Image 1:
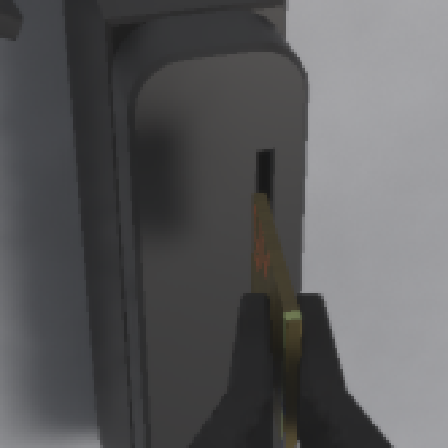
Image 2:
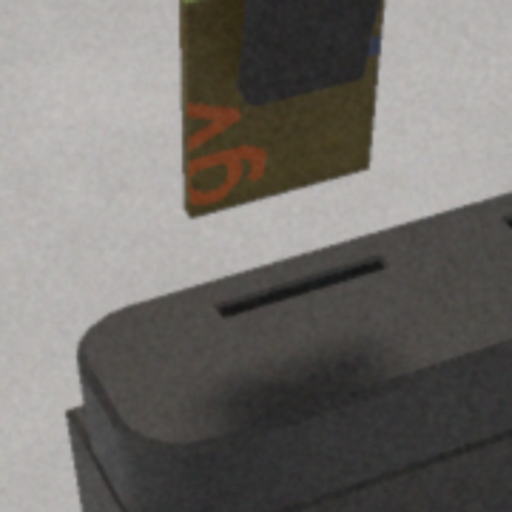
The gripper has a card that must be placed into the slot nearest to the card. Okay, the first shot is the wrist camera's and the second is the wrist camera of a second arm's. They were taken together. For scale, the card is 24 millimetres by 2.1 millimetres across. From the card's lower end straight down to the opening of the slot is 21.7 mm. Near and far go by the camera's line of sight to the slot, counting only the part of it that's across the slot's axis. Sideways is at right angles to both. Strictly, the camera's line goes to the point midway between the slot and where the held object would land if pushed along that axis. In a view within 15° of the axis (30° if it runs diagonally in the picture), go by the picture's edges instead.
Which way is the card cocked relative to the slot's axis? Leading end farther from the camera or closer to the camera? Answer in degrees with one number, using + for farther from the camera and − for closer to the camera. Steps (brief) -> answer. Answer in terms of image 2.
Leading end at x=278, y=190
10 mm back along its center line: x=280, y=123
If it were straight, that would be at x=275, y=117
The difference has a component of 5.4 px closer to the camera
At about 4.4 px/mm, that's 5.4 / 4.4 = 1.2 mm
Its rear end leans asin(1.2 / 10) = 7° that way, so its leading end points farther from the camera
Answer: 7
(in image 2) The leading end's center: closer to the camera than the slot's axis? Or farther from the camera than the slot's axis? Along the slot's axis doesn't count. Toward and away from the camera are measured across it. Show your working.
Image 2: leading end at x=278, y=190, slot at x=303, y=285
Image 1: leading end at x=257, y=255, slot at x=264, y=210
Let g be the gap along the axis, d the offset away from image 2's camera, and s the offset to the right in image 2
s ≈ -2.8 mm
In image 2 it looks 11.7 mm out along the axis: 0.8 g + 0.59 d = 11.7
In image 1 it looks -4.3 mm across the axis (right is positive): 0.66 d - 0.75 s = -4.3
Solving: g = 21.8 mm, d = -9.7 mm
Answer: Closer
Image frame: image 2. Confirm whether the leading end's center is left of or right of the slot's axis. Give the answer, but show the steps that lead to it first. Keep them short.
Leading end at x=278, y=190, slot at x=303, y=285
Gap along the axis ≈ 21.7 mm
Pushed straight in, it lands at x=283, y=330
Its miss has a component of 21.2 px left
Scale that way ≈ 7.49 px/mm
Offset = 21.2 / 7.49 = 2.8 mm
Answer: Left
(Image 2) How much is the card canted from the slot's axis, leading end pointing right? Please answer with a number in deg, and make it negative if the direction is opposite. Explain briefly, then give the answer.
Leading end at x=278, y=190
10 mm back along its center line: x=280, y=123
If it were straight, that would be at x=275, y=117
The difference has a component of 5.1 px right
At about 8.53 px/mm, that's 5.1 / 8.53 = 0.6 mm
Its rear end leans asin(0.6 / 10) = 3° that way, so its leading end points left
Answer: -3
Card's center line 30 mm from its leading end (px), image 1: x=289, y=380
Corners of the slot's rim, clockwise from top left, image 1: x=258, y=153, x=272, y=151, x=270, y=265, x=257, y=267
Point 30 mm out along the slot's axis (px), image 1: x=318, y=311
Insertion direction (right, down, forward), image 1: [-0.27, -0.50, 0.82]
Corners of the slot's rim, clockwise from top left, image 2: x=217, y=305, x=378, y=256, x=387, y=266, x=224, y=315
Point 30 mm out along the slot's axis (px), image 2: x=297, y=88
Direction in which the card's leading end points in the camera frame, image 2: [-0.03, 0.66, 0.75]
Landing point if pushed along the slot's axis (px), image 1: x=223, y=186
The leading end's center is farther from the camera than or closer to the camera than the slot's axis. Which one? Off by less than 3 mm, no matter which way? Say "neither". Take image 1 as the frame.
Closer
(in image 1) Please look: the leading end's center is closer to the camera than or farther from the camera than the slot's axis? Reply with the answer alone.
Closer
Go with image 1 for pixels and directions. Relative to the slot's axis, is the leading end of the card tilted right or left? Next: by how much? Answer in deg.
Right, 7°
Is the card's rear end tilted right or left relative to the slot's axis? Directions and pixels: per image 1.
Left
